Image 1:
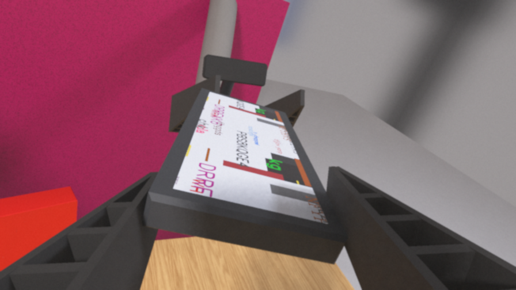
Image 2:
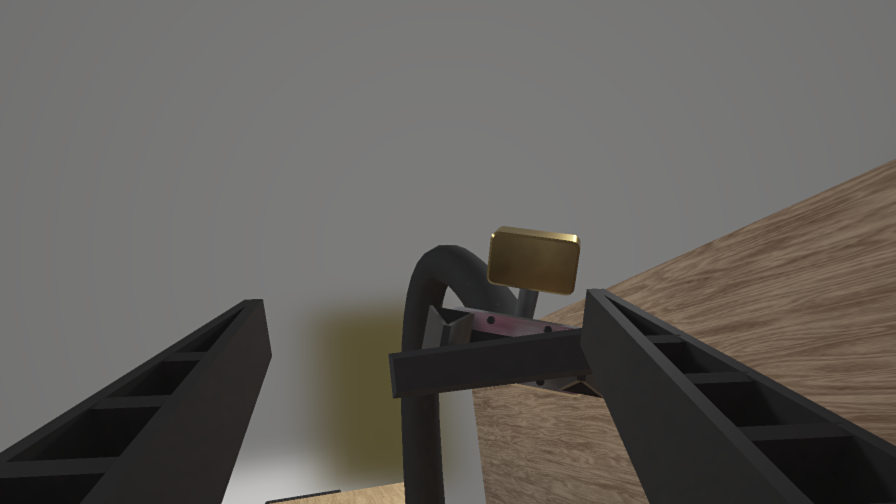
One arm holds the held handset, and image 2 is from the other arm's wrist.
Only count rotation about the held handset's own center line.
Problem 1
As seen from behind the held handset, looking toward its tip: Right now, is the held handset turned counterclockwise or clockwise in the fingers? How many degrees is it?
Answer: Clockwise, 18 deg
